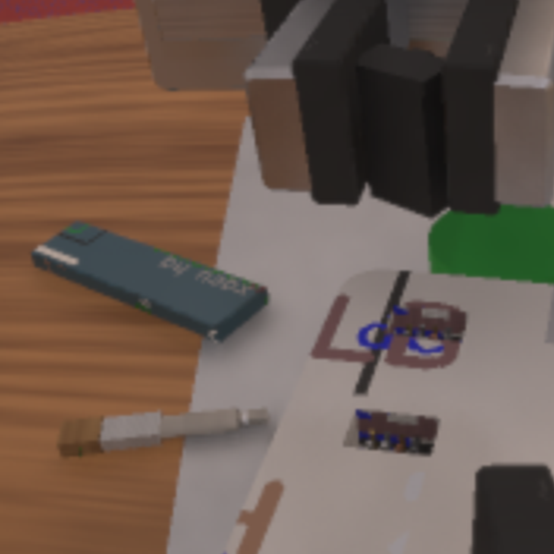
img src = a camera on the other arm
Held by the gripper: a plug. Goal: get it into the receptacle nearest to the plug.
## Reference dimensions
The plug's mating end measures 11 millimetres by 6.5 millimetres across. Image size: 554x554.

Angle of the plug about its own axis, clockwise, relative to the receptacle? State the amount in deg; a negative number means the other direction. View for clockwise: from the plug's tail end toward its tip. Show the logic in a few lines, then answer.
Across its tip, its midline runs from [385, 187] to [447, 210]
Matched to the receptacle, that would run from [377, 197] to [455, 200]
So it's rolled about 28° clockwise
Answer: 28
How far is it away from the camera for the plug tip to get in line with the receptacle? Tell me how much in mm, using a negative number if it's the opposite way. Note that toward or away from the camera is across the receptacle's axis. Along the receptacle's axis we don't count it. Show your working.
Tip at [415, 198], receptacle at [427, 322]
Gap along the axis ≈ 20.2 mm
Pushed straight in, it lands at [422, 314]
Its miss has a component of 8.6 px farther from the camera
Scale that way ≈ 4.04 px/mm
Offset = 8.6 / 4.04 = 2.1 mm
Answer: -2.1
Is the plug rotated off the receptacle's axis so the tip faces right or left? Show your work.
Tip at [415, 198]
20 mm back along its center line: [402, 67]
If it were straight, that would be at [407, 65]
The difference has a component of 5.9 px left
At about 7.94 px/mm, that's 5.9 / 7.94 = 0.7 mm
Its tail end leans asin(0.7 / 20) = 2° that way, so its tip points right
Answer: right
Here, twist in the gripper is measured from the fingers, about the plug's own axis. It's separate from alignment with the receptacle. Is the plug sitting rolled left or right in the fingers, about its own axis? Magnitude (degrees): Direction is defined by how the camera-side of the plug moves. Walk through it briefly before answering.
Across its tip, its midline runs from [385, 187] to [447, 210]
Square in the fingers, that would run from [377, 197] to [455, 200]
So it's rolled about 28° left
Answer: left, 28°
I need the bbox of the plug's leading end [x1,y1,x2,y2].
[370, 177, 462, 221]
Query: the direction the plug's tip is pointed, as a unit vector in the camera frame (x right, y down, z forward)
[0.13, 0.66, 0.74]
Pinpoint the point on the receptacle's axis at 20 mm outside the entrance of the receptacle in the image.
[421, 207]
